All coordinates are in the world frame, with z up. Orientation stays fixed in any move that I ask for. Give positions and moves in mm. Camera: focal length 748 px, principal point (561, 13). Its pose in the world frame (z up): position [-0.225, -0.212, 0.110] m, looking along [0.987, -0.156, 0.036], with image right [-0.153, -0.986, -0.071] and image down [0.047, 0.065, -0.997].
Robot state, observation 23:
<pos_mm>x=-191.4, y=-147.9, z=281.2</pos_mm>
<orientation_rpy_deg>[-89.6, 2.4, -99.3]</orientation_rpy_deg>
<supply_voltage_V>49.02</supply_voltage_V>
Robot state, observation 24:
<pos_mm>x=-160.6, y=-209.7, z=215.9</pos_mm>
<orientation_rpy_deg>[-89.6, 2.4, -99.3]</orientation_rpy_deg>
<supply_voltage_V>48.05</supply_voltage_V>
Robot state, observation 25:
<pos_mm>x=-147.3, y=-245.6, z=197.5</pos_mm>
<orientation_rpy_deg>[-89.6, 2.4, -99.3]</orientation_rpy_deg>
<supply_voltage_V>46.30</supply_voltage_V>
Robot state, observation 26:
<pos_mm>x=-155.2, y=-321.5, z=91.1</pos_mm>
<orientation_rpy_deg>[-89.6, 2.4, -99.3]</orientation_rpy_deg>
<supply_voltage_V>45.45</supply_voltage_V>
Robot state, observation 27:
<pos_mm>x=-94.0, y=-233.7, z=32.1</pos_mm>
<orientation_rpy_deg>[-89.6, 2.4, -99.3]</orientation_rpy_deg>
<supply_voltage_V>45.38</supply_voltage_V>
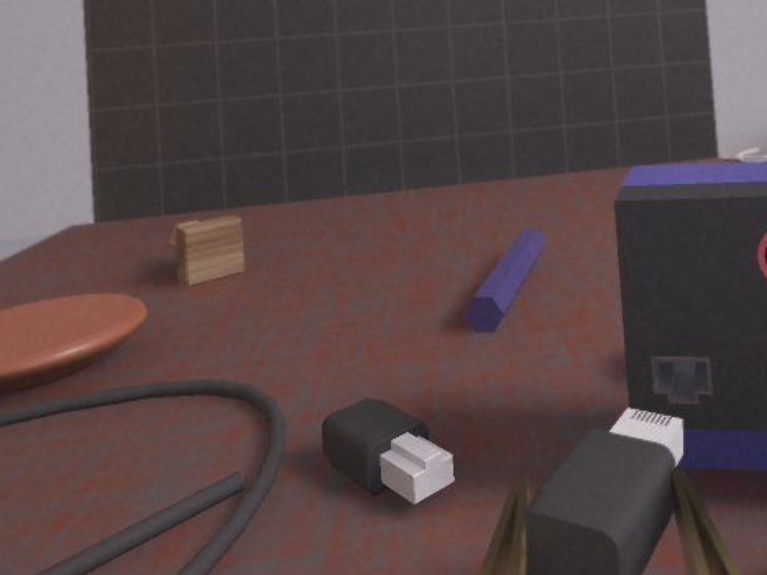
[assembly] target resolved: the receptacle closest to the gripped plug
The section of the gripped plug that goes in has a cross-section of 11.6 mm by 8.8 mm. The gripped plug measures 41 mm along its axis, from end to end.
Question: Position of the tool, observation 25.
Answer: x=-147.3, y=-245.6, z=197.5
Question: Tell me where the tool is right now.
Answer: x=-94.0, y=-233.7, z=32.1
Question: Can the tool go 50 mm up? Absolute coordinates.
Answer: x=-94.0, y=-233.7, z=82.1
